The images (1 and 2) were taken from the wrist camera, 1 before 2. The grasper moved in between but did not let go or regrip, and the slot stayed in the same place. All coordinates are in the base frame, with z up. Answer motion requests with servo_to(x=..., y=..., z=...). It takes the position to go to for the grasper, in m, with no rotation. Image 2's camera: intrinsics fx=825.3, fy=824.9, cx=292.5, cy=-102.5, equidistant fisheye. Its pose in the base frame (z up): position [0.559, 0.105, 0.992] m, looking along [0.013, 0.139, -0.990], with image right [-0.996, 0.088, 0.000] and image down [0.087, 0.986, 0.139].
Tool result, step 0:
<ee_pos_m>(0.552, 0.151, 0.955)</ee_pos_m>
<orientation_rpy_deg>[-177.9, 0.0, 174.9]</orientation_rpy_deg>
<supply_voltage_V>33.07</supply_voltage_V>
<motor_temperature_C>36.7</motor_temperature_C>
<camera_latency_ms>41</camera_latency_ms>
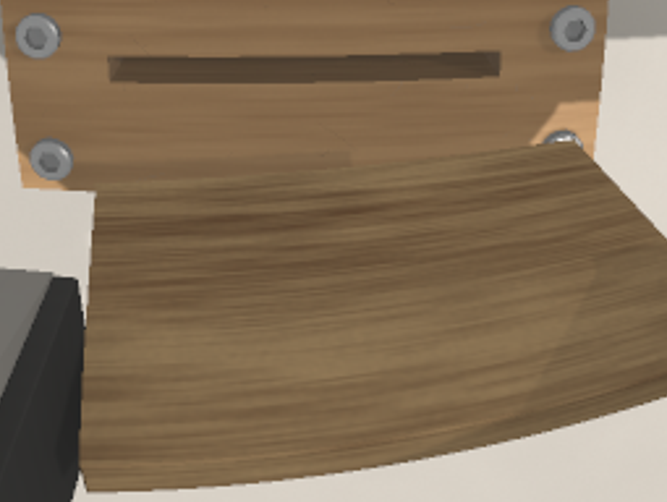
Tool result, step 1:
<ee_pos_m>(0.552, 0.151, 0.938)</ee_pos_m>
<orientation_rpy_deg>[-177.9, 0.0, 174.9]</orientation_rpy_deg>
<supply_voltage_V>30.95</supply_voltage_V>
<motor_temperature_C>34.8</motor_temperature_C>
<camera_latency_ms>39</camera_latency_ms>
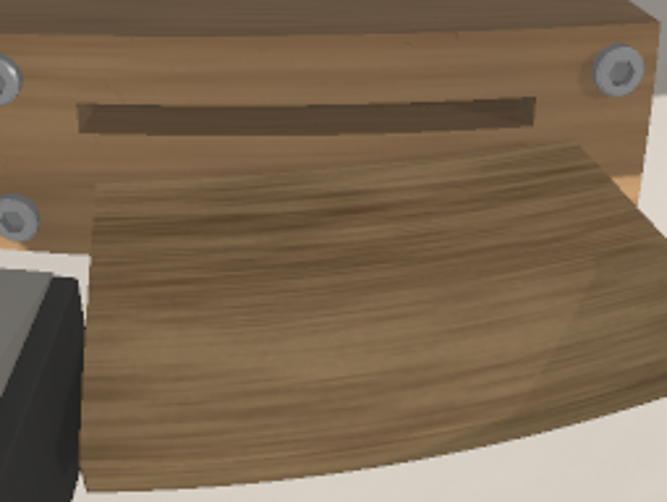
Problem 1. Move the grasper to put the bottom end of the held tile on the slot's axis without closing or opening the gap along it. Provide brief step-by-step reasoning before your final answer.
Now at (0.552, 0.151, 0.938)
Move by (0.004, -0.004, 0.000)
x: 0.552 + 0.004 = 0.556
y: 0.151 - 0.004 = 0.147
z: 0.938 + 0.000 = 0.938
Answer: servo_to(x=0.556, y=0.147, z=0.938)
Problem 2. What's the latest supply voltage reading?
30.95 V
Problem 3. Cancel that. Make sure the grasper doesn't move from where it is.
servo_to(x=0.552, y=0.151, z=0.938)
